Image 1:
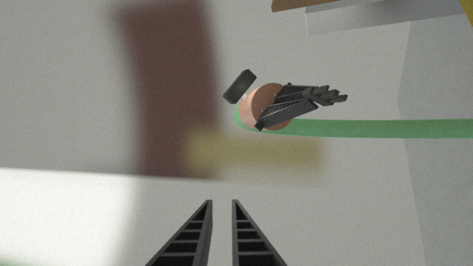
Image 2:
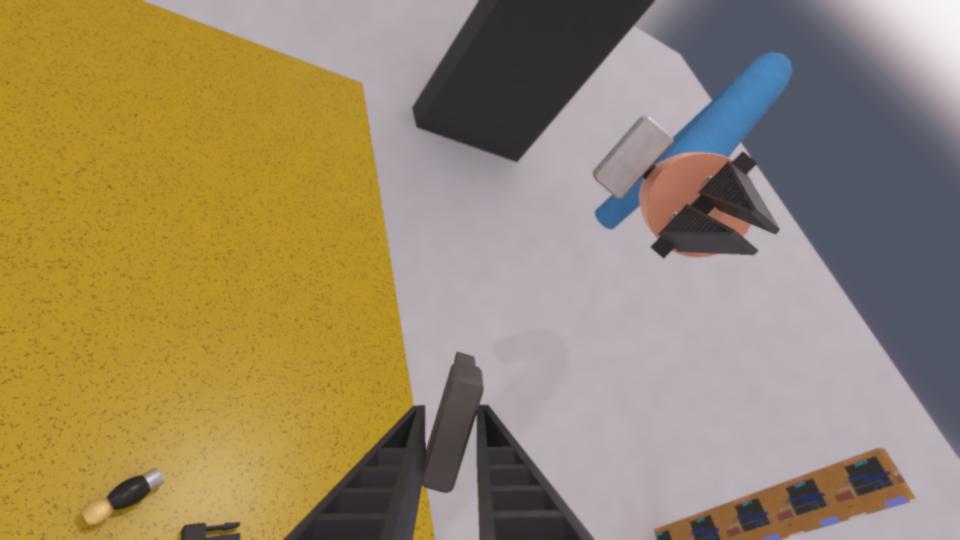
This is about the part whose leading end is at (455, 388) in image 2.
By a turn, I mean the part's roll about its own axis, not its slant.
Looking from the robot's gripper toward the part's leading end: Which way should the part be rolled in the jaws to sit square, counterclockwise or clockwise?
counterclockwise
